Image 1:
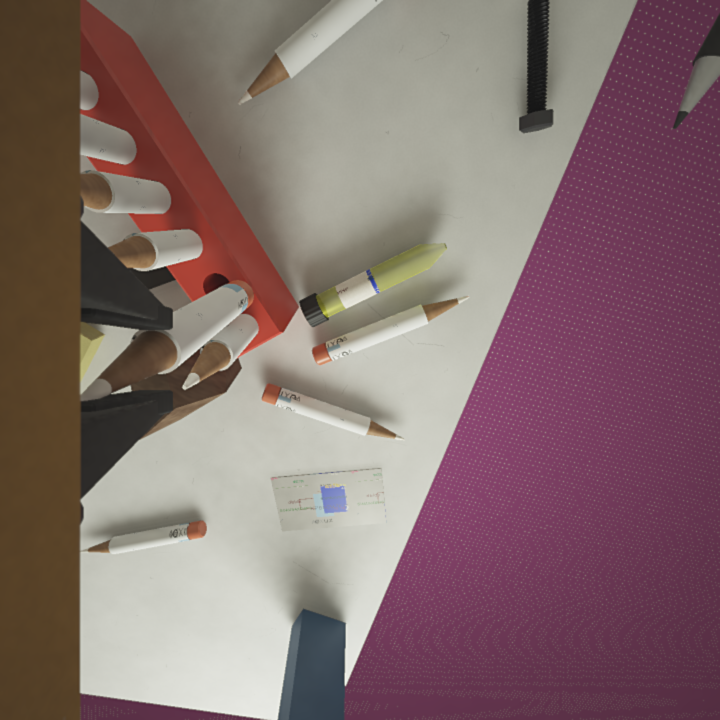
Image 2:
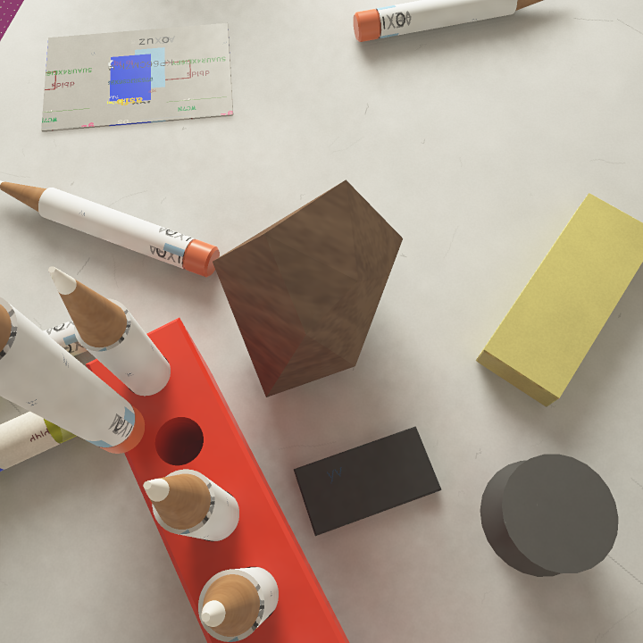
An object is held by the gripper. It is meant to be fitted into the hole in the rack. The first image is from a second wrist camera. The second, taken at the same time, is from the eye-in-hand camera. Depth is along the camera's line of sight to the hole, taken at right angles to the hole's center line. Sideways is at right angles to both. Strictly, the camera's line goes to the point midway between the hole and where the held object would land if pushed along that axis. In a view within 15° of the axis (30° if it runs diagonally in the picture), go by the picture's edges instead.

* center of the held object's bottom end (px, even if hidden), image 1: (239, 294)
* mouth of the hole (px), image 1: (217, 287)
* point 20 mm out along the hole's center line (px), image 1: (201, 295)
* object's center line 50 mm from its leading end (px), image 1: (195, 324)
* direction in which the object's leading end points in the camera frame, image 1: [-0.01, -0.36, 0.93]
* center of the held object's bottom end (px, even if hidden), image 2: (121, 429)
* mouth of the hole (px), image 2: (179, 440)
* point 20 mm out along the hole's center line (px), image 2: (162, 426)
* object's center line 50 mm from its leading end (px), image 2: (43, 377)
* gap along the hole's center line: 9.9 mm
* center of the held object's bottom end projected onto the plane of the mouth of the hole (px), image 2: (131, 436)
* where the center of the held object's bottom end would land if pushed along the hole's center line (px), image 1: (245, 290)
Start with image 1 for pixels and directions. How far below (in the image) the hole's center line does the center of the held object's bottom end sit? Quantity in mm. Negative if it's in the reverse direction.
+7.5
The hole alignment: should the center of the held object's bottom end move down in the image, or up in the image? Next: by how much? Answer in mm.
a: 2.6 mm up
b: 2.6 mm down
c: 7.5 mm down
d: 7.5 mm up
d
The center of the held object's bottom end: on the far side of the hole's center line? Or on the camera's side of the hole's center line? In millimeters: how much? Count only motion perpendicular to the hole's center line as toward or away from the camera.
camera's side, 11.1 mm
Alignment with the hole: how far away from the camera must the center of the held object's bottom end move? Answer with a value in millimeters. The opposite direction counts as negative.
+11.1
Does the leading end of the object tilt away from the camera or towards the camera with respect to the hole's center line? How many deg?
0°
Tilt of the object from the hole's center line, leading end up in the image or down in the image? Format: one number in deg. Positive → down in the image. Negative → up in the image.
0
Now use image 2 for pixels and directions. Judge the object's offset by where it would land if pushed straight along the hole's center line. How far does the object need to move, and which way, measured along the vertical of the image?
1.3 mm toward the bottom
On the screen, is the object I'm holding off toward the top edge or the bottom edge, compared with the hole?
top
